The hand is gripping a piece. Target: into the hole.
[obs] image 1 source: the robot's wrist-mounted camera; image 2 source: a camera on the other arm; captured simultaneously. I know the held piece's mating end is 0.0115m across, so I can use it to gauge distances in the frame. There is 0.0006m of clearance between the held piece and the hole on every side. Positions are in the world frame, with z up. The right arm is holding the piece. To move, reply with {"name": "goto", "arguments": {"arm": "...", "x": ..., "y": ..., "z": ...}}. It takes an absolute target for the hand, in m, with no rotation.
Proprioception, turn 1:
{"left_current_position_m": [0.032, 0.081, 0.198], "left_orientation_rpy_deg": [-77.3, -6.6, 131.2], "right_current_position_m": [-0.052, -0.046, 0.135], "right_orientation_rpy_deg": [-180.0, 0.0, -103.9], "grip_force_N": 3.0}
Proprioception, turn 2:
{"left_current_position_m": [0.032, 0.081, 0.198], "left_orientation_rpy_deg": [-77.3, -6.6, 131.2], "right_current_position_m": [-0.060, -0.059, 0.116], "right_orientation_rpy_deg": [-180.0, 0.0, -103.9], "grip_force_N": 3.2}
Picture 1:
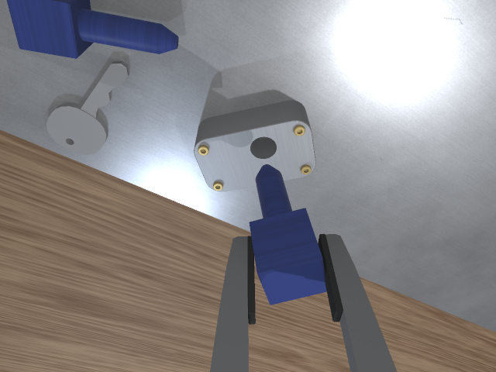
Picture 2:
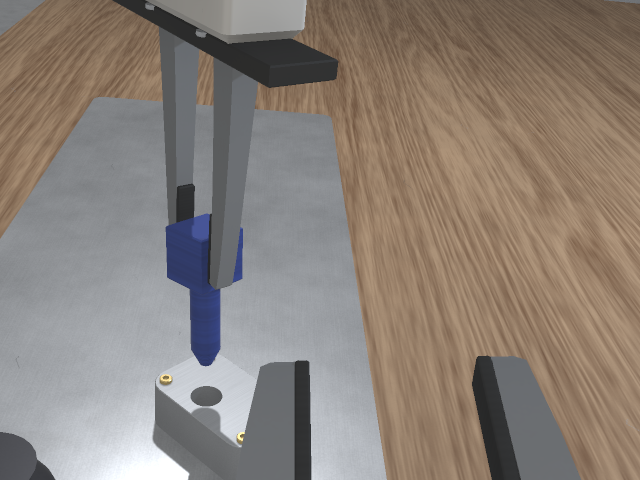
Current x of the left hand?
0.032 m
